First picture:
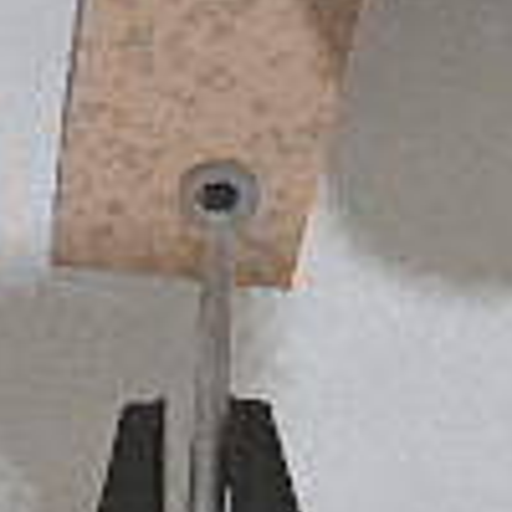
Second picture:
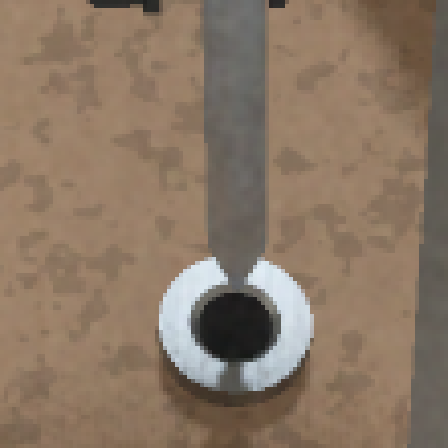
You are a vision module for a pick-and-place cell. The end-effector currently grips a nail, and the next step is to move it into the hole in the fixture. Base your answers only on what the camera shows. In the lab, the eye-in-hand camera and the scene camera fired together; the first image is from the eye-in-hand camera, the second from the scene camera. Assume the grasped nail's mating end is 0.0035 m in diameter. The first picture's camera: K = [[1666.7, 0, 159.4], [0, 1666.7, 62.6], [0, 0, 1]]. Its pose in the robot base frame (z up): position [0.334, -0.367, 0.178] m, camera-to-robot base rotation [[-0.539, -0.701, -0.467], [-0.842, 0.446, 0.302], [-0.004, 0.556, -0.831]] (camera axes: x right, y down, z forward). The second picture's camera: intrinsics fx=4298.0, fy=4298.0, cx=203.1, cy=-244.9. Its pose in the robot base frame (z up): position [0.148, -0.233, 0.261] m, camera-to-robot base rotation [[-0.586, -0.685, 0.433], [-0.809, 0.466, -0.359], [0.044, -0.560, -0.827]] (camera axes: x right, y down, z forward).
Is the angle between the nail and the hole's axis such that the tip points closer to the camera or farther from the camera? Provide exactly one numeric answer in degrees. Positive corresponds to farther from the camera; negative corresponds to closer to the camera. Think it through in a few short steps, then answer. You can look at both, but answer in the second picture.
If it were straight, the nail would be seen about 27° from end-on
It's seen about 31° from end-on
Its rear end leans 31 - 27 = 4° farther from the camera, so its tip points closer to the camera
Answer: -4

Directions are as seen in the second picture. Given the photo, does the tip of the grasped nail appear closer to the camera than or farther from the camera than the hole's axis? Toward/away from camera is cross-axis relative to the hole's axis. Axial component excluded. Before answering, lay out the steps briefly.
The second picture: tip at (237, 287), hole at (235, 322)
The first picture: tip at (219, 212), hole at (218, 201)
Let g be the gap along the axis, d the offset away from the second picture's camera, and s the offset to the right in the second picture
s ≈ -0.1 mm
In the second picture it looks 2.1 mm out along the axis: 0.45 g + 0.89 d = 2.1
In the first picture it looks 1.3 mm out along the axis: 0.62 g - 0.76 d + 0.17 s = 1.3
Solving: g = 3.1 mm, d = 0.8 mm
Answer: Farther

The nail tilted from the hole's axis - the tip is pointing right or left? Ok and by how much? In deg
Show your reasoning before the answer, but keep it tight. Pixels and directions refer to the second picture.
Tip at (237, 287)
20 mm back along its center line: (235, 97)
If it were straight, that would be at (255, 119)
The difference has a component of 23.1 px left
At about 18.24 px/mm, that's 23.1 / 18.24 = 1.3 mm
Its rear end leans asin(1.3 / 20) = 4° that way, so its tip points right
Answer: Right, 4 degrees
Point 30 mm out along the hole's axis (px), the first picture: (226, 395)
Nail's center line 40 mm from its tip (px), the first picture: (208, 470)
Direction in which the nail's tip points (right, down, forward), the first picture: [0.06, -0.49, 0.87]
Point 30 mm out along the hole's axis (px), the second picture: (263, 68)
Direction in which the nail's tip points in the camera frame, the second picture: [0.01, 0.62, 0.79]
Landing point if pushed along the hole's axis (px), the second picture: (234, 310)
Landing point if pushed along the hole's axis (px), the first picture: (219, 195)
